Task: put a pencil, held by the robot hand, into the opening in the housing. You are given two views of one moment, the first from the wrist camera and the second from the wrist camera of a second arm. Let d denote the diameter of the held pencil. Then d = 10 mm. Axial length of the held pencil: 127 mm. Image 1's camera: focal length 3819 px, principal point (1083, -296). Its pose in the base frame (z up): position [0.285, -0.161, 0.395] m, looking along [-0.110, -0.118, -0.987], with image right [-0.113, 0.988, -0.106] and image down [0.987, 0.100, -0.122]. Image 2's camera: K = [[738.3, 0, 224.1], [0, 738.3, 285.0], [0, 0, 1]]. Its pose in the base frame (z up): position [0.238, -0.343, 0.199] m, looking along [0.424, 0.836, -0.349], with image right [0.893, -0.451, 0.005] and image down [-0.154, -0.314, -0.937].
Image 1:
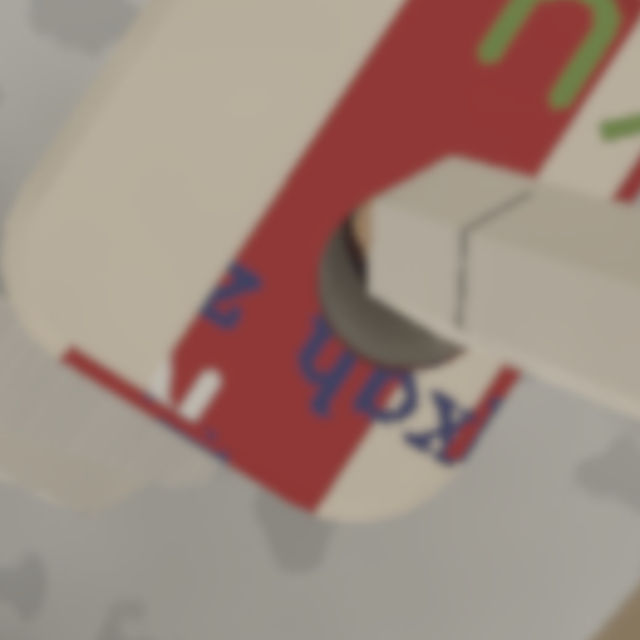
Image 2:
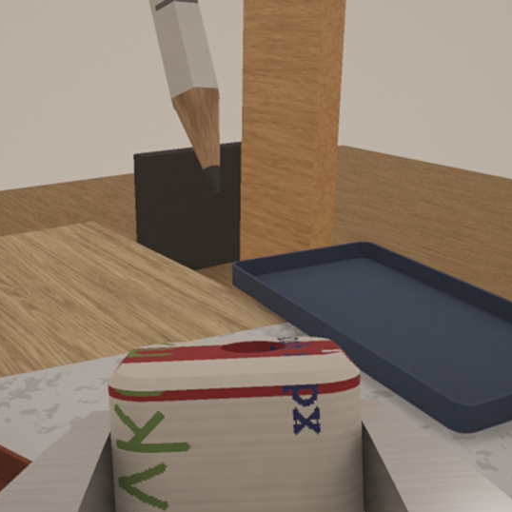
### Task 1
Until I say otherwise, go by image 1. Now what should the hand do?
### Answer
Tilt the pencil's back end 18° to the left, pivoting on its leading end. Move the pencil 1.9 mm to the right and 7.6 mm toward the bottom of the picture. Then guide it straight in.
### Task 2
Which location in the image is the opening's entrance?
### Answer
(409, 281)
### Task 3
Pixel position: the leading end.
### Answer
(360, 216)
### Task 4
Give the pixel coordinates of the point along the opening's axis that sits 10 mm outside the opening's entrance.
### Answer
(403, 301)
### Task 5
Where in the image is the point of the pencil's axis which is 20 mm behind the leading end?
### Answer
(457, 250)
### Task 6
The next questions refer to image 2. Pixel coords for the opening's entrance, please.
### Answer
(253, 346)
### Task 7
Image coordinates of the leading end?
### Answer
(217, 192)
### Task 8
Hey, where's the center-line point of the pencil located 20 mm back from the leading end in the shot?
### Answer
(193, 88)
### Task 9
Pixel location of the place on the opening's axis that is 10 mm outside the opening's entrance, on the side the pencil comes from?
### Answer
(251, 293)
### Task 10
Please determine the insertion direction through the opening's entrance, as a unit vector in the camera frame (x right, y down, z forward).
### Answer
[0.05, 0.99, 0.10]
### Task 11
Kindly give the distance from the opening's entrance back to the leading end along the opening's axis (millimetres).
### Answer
28.9
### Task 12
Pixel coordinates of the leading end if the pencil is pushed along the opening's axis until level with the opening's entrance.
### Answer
(224, 353)
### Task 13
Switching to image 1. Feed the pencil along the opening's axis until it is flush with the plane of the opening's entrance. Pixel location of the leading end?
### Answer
(381, 168)
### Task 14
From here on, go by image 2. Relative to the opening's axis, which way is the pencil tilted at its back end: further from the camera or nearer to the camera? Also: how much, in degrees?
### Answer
15° further
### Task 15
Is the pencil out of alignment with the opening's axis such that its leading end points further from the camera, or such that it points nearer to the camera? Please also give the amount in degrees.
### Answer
15° nearer
